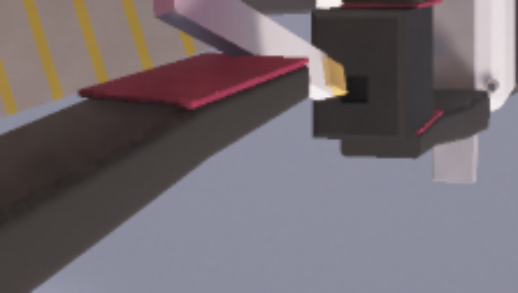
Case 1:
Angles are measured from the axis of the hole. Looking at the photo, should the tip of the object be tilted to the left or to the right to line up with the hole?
To the left.

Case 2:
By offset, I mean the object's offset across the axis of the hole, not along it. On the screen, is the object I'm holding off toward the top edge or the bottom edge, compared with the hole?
top

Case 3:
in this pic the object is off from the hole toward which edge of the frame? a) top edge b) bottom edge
a

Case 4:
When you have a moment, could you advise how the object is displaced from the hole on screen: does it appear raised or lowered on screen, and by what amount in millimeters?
Raised, 3 mm

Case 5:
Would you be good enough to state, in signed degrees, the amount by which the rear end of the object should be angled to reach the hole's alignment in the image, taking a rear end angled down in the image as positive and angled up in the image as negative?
+18°

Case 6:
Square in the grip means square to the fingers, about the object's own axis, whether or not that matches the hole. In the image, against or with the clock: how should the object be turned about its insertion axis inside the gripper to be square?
with the clock

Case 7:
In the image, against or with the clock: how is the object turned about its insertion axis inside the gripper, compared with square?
against the clock

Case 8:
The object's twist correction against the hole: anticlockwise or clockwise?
The twist correction is clockwise.

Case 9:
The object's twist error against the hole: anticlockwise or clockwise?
The twist error is anticlockwise.

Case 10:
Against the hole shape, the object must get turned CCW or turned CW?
CW
